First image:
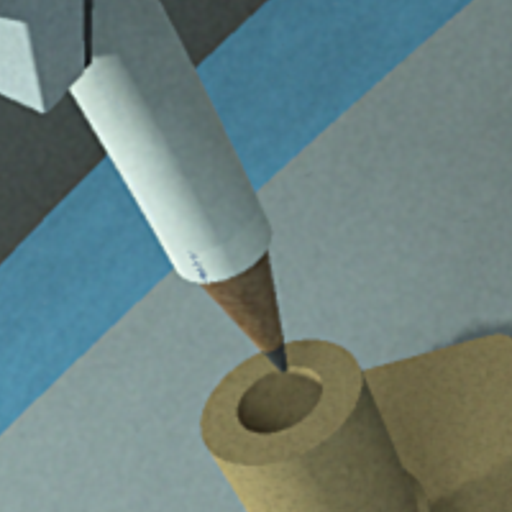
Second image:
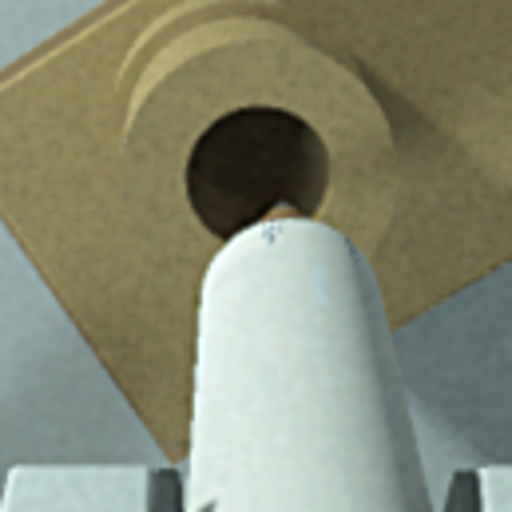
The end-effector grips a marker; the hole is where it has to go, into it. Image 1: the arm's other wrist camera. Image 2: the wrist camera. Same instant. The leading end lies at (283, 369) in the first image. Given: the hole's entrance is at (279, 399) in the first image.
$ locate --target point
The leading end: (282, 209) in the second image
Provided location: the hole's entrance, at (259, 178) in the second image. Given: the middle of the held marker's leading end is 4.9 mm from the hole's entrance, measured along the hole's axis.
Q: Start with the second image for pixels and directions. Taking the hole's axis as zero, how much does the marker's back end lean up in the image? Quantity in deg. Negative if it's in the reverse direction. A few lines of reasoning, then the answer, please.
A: Leading end at (282, 209)
50 mm back along its center line: (303, 452)
If it were straight, that would be at (350, 373)
The difference has a component of 79.9 px down in the image
At about 15.71 px/mm, that's 79.9 / 15.71 = 5.1 mm
Its back end leans asin(5.1 / 50) = 6° that way, so its leading end points up in the image
Answer: -6
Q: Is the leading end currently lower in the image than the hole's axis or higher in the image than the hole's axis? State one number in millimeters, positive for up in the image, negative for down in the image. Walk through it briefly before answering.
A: Leading end at (282, 209), hole at (259, 178)
Gap along the axis ≈ 4.9 mm
Pushed straight in, it lands at (278, 199)
Its miss has a component of 21.4 px down in the image
Scale that way ≈ 10.29 px/mm
Offset = 21.4 / 10.29 = 2.1 mm
Answer: -2.1
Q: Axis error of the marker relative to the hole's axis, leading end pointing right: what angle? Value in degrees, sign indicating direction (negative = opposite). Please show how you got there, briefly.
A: Leading end at (282, 209)
50 mm back along its center line: (303, 452)
If it were straight, that would be at (350, 373)
The difference has a component of 44.3 px left
At about 16.53 px/mm, that's 44.3 / 16.53 = 2.7 mm
Its back end leans asin(2.7 / 50) = 3° that way, so its leading end points right
Answer: 3
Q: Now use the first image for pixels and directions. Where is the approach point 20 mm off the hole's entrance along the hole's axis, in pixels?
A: (224, 300)
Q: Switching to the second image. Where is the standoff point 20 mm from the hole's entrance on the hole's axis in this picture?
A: (275, 220)
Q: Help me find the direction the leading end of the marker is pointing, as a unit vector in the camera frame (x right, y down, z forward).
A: [0.00, -0.48, 0.88]
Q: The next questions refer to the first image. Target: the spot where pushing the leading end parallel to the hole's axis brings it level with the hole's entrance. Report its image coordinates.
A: (295, 392)
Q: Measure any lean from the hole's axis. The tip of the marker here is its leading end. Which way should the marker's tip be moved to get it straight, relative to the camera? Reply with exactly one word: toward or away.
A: toward
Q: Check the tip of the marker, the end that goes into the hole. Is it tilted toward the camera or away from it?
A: Away from it
